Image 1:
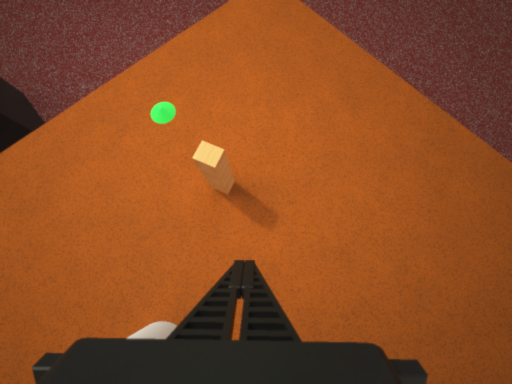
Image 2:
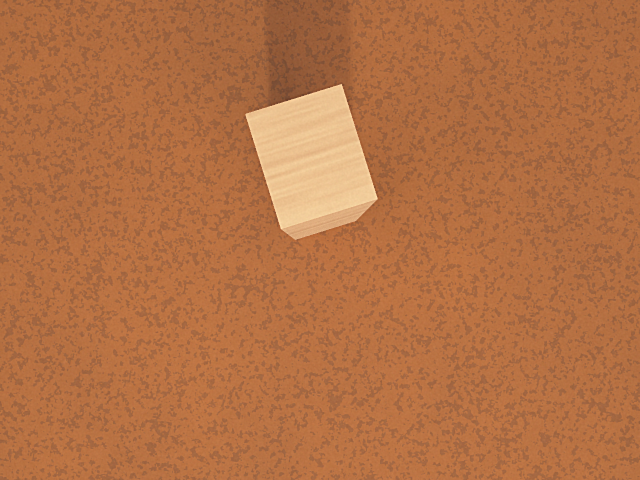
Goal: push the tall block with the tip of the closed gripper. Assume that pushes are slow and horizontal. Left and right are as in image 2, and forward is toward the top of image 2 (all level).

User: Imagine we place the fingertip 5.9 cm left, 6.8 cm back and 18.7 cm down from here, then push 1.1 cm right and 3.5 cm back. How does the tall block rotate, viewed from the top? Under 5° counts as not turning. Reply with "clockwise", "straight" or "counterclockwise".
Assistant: clockwise
